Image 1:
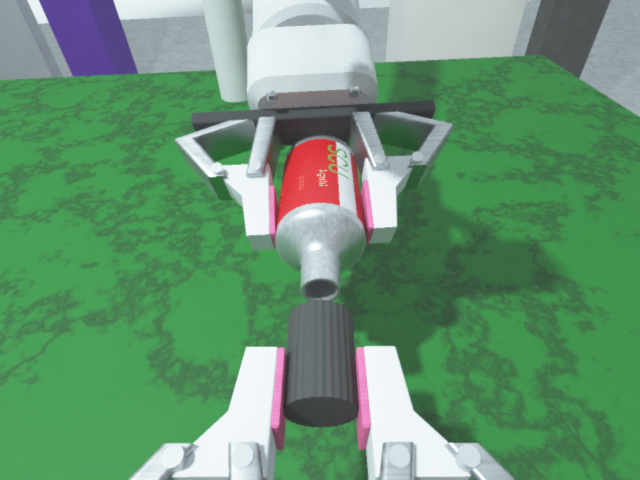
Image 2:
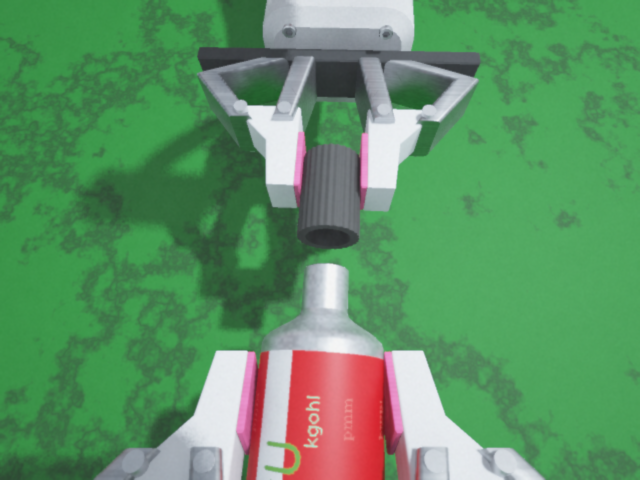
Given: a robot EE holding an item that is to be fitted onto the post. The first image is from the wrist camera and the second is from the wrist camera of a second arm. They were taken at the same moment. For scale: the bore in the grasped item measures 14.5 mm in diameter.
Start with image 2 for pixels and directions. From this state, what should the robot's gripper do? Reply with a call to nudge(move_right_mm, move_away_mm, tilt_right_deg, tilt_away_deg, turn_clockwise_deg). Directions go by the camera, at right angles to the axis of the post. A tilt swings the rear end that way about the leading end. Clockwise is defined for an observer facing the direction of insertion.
nudge(0.0, 0.0, 0, 0, 0)
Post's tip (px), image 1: [320, 291]
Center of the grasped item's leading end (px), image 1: [320, 318]
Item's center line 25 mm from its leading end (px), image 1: [320, 397]
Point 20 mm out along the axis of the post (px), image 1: [320, 344]
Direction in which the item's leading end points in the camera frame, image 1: [0.00, -0.69, 0.72]
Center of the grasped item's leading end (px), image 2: [328, 238]
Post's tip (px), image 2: [326, 270]
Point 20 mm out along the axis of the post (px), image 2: [329, 212]
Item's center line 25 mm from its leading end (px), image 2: [331, 171]
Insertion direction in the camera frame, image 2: [-0.06, 0.92, -0.38]
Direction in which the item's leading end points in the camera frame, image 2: [-0.06, 0.92, -0.38]
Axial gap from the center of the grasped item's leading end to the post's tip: 10.9 mm
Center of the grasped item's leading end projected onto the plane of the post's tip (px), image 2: [326, 270]
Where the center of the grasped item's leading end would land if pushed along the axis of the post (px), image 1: [320, 291]
